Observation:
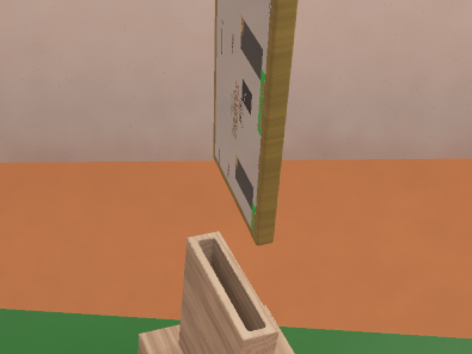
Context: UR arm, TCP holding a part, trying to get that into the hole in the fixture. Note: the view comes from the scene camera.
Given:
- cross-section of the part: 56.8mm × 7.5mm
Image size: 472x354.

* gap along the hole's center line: 28.5 mm
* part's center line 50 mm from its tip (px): (246, 102)
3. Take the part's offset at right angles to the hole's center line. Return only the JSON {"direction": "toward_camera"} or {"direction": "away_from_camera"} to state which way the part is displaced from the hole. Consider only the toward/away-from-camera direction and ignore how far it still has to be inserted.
{"direction": "away_from_camera"}
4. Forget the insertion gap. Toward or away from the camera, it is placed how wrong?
Too far away from the camera
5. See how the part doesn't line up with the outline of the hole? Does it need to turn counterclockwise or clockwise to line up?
counterclockwise
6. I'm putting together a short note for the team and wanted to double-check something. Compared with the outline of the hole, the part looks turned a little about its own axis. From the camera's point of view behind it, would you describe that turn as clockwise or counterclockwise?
Clockwise
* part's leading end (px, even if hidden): (241, 199)
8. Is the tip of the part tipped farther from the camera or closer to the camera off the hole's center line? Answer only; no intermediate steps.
farther
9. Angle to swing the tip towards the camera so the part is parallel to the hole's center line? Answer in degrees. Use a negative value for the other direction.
7
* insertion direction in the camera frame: [-0.05, 0.71, 0.70]
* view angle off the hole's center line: 46 deg
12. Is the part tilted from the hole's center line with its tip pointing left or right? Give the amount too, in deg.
right, 3 deg
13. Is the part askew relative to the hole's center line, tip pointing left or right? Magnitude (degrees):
right, 3 deg
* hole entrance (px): (230, 281)
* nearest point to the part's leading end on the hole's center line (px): (237, 230)
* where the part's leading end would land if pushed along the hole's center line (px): (234, 249)
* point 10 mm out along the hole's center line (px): (232, 264)
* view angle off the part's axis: 46 deg
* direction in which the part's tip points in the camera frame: [0.03, 0.63, 0.77]
